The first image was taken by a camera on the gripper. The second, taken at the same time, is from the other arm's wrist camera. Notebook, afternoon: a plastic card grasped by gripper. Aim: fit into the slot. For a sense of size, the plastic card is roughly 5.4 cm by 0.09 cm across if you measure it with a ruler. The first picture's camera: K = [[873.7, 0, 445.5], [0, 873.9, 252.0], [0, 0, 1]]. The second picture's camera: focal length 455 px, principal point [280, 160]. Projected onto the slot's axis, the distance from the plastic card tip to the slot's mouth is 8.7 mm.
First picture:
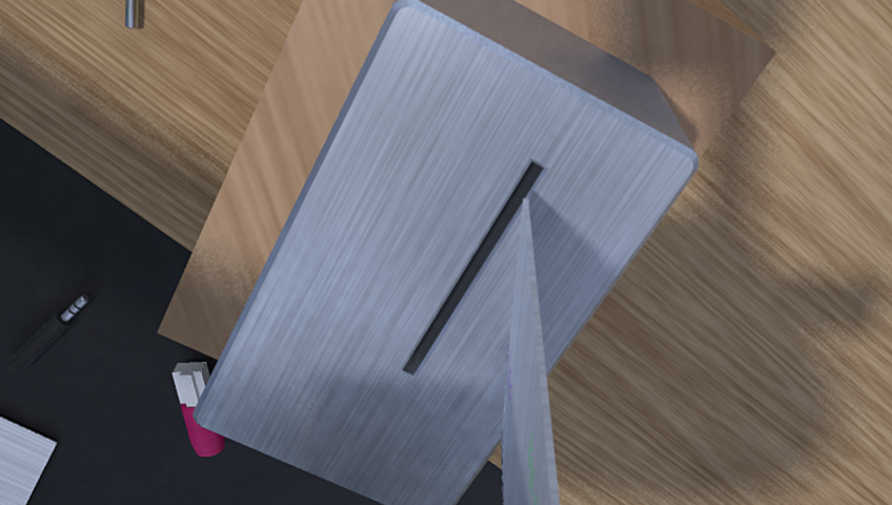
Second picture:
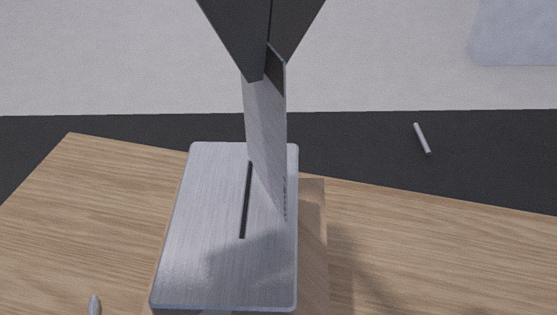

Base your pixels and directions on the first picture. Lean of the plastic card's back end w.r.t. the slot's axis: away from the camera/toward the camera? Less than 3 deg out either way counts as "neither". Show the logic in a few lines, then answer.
If it were straight, the plastic card would be seen about 32° from end-on
It's seen about 30° from end-on
Its back end leans 32 - 30 = 2° toward the camera, so its tip points away from the camera
=> neither
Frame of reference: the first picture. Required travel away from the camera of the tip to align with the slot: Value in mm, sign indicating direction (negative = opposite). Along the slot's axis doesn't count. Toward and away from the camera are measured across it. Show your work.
The first picture: tip at [513, 324], slot at [468, 277]
The second picture: tip at [266, 185], slot at [246, 195]
Let g be the gap along the axis, d the offset away from the first picture's camera, and s the offset to the right in the first picture
s ≈ 9.1 mm
In the first picture it looks 8.8 mm out along the axis: 0.49 g + 0.87 d - 0.05 s = 8.8
In the second picture it looks 4.2 mm out along the axis: 0.68 g - 0.69 d + 0.25 s = 4.2
Solving: g = 8.7 mm, d = 5.8 mm
=> -5.8
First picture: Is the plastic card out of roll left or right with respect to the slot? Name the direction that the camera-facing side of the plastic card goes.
Left
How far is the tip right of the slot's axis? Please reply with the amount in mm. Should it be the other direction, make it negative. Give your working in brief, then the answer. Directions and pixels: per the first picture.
Tip at [513, 324], slot at [468, 277]
Gap along the axis ≈ 8.7 mm
Pushed straight in, it lands at [512, 301]
Its miss has a component of 44.5 px right
Scale that way ≈ 4.86 px/mm
Offset = 44.5 / 4.86 = 9.2 mm
=> 9.2
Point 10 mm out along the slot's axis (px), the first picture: [467, 302]
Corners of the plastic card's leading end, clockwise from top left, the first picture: [522, 204], [527, 205], [505, 428], [501, 428]
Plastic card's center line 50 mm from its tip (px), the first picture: [522, 497]
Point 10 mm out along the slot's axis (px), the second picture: [245, 182]
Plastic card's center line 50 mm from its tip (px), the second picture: [261, 106]
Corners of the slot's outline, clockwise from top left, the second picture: [248, 159], [253, 159], [244, 237], [238, 237]
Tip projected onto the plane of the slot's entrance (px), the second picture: [266, 196]
